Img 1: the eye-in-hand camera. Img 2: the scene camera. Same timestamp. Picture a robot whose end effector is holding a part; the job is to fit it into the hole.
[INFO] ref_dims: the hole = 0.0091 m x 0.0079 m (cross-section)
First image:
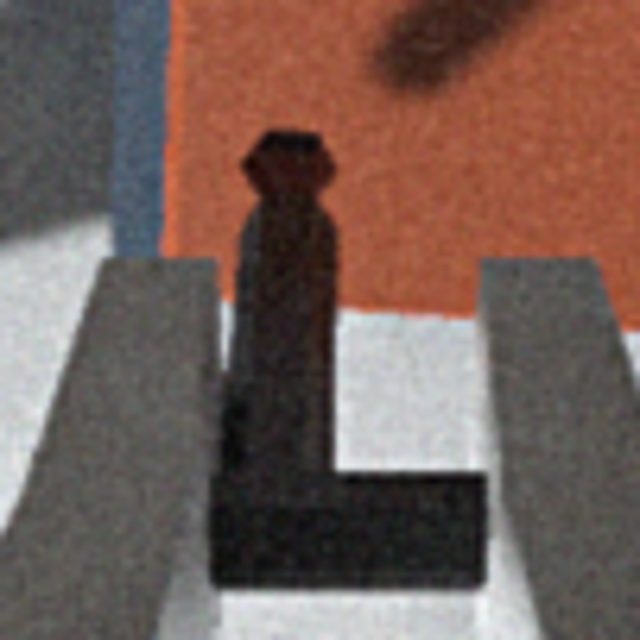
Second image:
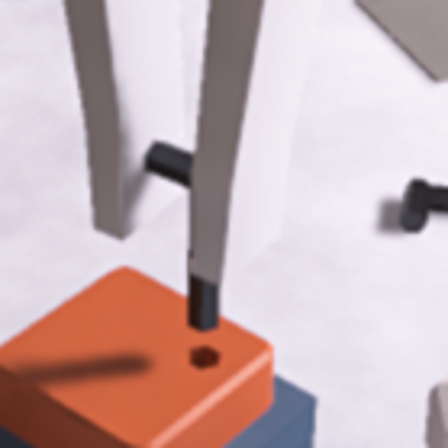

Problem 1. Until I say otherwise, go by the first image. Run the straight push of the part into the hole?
Not yet. Roll the part 5.1° clockwise, as seen from its tail end. Then slide it straight in.
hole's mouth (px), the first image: [289, 168]
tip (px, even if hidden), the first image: [289, 225]
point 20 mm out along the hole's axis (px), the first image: [284, 290]
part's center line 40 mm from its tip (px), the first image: [273, 524]
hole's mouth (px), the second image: [203, 357]
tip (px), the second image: [203, 323]
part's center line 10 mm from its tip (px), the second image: [204, 288]
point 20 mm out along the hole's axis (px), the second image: [204, 288]
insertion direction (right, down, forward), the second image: [-0.03, 0.89, 0.45]
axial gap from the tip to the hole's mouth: 10 mm
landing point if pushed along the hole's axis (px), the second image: [202, 357]
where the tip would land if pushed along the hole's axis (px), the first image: [291, 168]
